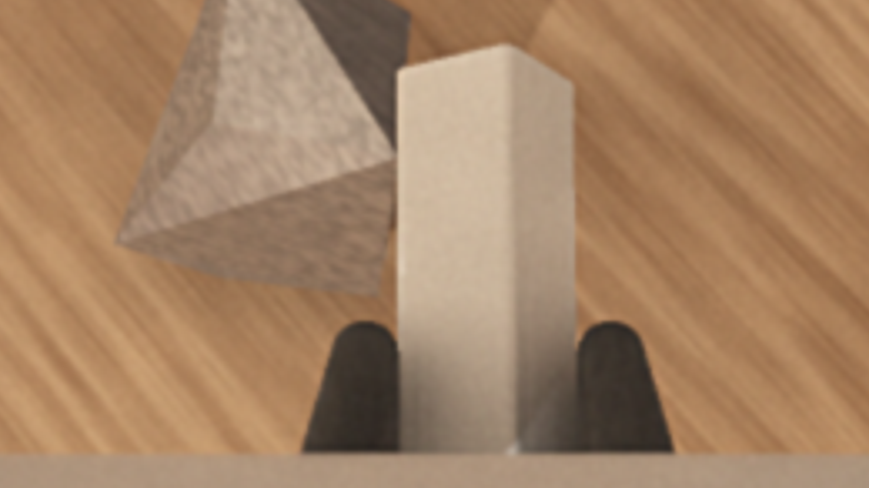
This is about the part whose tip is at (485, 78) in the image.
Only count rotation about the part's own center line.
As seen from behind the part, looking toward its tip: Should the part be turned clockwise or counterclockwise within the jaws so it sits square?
Clockwise

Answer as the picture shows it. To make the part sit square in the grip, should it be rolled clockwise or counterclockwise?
Clockwise
